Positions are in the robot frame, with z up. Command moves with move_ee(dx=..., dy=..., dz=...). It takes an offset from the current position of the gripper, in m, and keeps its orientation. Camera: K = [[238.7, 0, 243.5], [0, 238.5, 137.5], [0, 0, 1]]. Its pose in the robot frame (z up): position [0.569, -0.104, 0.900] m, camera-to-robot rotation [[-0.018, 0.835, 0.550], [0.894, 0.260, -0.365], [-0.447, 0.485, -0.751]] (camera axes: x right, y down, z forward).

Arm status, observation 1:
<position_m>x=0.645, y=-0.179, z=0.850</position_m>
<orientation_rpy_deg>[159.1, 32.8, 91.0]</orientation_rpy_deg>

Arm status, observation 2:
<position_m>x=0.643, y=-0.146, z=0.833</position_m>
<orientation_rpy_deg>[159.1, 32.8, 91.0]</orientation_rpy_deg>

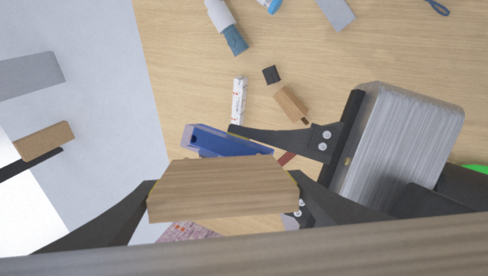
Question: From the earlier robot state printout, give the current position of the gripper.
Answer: x=0.643, y=-0.146, z=0.833
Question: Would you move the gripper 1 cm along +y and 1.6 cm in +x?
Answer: move_ee(dx=0.016, dy=0.010, dz=0.000)
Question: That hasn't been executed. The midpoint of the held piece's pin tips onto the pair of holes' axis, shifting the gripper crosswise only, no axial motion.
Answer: move_ee(dx=-0.003, dy=-0.004, dz=-0.001)
